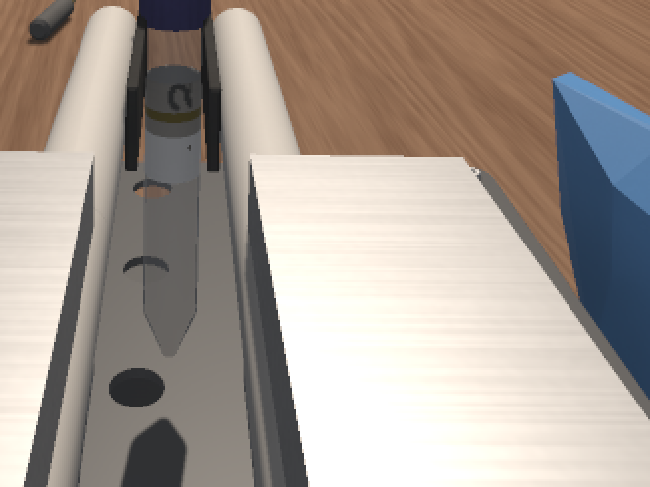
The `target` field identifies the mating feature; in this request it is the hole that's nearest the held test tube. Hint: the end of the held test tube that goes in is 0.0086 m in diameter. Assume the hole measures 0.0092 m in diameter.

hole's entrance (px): (136, 387)
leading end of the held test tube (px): (169, 352)
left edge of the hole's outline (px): (109, 387)
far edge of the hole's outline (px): (137, 367)
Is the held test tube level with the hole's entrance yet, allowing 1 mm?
no
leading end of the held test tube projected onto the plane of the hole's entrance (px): (168, 396)
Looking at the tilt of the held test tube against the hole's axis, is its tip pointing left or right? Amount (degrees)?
0 degrees
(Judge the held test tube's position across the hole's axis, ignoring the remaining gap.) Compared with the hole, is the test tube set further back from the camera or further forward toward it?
Further forward
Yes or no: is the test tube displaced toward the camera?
Yes
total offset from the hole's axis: 6 mm
